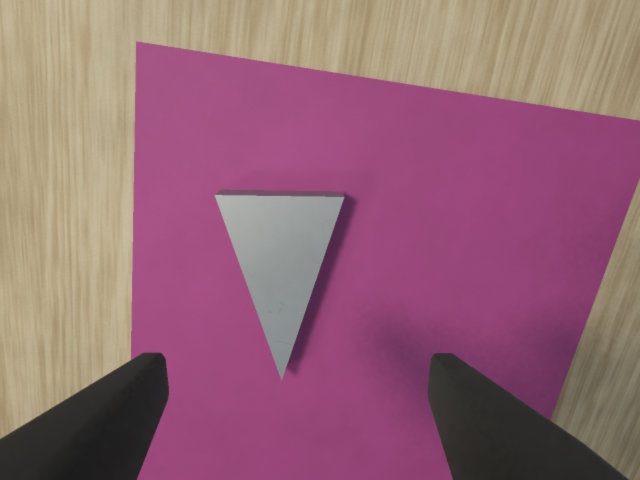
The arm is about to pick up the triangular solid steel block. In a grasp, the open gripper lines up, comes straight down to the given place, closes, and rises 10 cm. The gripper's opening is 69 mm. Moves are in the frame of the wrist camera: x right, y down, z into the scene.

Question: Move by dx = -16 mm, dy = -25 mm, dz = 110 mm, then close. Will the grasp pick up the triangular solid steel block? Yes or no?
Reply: Yes

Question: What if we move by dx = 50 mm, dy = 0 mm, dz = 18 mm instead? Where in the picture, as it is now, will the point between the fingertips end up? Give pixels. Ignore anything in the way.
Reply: (466, 357)

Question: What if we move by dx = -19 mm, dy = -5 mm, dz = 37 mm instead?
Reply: (249, 326)

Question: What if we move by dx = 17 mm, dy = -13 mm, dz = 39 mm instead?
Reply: (351, 304)

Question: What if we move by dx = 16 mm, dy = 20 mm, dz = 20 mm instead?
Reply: (352, 420)

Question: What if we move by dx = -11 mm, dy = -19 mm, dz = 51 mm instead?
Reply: (276, 282)

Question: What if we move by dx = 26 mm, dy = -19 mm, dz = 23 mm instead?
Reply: (383, 293)

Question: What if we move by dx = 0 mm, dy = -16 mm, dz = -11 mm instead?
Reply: (296, 323)

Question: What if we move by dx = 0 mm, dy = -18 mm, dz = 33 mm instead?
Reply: (303, 292)
